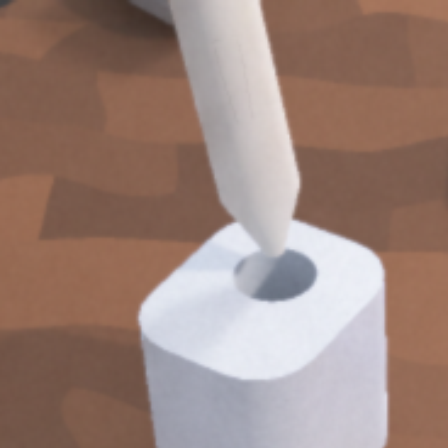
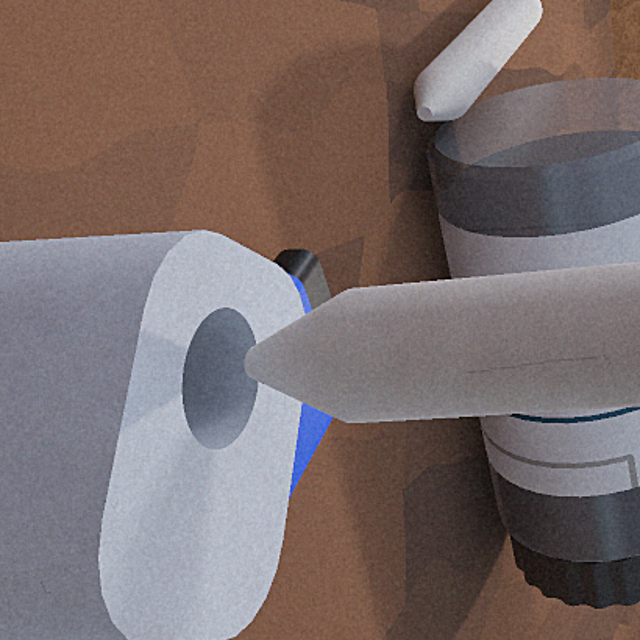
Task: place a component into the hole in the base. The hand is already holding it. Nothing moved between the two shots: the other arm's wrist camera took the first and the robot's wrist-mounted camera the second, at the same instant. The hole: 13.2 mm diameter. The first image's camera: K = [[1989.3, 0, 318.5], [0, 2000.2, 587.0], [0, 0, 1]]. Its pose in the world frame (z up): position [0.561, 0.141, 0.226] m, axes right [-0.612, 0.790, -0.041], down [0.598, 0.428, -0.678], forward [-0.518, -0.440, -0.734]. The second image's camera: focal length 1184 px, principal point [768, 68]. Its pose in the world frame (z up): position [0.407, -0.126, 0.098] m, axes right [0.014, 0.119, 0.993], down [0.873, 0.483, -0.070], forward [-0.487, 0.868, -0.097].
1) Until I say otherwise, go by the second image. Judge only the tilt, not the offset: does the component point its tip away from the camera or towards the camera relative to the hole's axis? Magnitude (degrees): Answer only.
away, 10°
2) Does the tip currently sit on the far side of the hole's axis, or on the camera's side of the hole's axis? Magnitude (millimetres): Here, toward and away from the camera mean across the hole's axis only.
0 mm
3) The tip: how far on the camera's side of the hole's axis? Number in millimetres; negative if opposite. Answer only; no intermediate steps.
0
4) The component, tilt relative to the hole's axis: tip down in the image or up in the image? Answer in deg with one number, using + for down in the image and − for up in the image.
+1
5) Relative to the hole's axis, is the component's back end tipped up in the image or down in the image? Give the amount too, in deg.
up, 1°
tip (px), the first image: [274, 251]
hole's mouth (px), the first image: [274, 274]
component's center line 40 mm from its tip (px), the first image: [216, 11]
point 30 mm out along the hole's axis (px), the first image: [262, 107]
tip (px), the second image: [255, 362]
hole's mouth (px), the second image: [222, 377]
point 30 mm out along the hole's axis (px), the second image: [528, 363]
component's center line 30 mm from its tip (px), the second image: [541, 340]
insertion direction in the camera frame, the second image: [-0.99, 0.07, 0.10]
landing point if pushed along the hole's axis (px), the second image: [221, 364]
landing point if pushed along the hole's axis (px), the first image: [276, 269]
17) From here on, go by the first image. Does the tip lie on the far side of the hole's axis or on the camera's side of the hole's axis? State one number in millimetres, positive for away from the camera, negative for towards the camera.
+1
